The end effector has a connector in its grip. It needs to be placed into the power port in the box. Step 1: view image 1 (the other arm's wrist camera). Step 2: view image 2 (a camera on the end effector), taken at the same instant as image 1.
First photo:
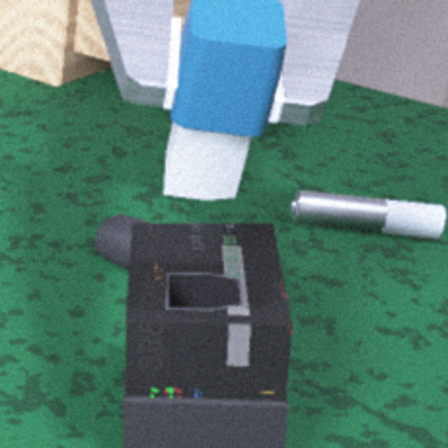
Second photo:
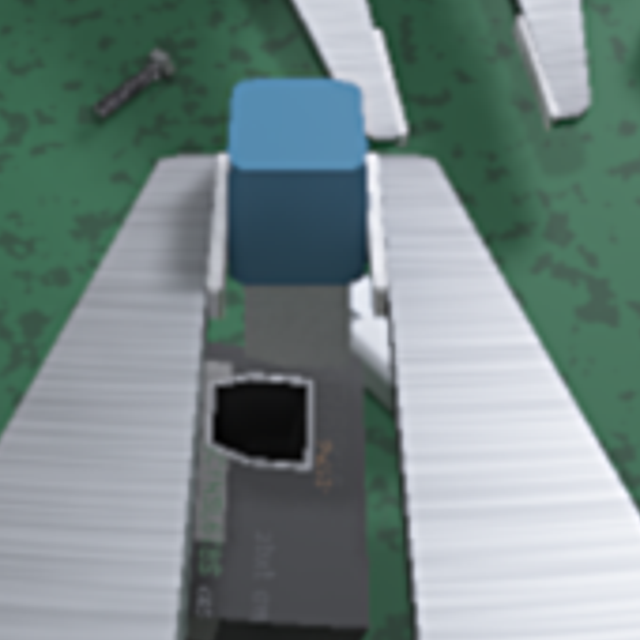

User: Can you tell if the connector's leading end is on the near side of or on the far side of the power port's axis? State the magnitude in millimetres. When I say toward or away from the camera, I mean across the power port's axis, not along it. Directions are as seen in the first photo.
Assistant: far side, 1.0 mm

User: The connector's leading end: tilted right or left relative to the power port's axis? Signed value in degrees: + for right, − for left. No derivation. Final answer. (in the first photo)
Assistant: -10

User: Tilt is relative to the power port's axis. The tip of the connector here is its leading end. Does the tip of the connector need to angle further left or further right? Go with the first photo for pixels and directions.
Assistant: Further right

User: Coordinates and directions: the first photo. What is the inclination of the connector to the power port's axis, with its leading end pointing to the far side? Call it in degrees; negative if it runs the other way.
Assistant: 11

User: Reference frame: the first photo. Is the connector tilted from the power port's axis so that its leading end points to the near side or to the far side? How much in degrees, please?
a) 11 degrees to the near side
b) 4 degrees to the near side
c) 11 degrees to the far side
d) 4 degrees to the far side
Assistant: c

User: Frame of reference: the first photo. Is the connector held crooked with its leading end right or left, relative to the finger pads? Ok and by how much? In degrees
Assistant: 0 degrees

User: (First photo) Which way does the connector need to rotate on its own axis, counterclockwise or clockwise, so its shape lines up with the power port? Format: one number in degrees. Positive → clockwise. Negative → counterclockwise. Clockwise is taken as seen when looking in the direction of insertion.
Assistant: -1
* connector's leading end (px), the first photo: (199, 179)
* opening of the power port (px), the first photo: (203, 291)
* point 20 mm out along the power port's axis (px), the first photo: (207, 203)
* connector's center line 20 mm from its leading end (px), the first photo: (220, 90)
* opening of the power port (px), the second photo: (259, 419)
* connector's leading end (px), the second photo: (297, 332)
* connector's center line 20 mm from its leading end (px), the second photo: (297, 218)
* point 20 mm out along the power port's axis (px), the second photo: (280, 344)
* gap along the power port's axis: 24.8 mm
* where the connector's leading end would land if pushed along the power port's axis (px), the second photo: (270, 426)
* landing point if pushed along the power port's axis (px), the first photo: (195, 289)
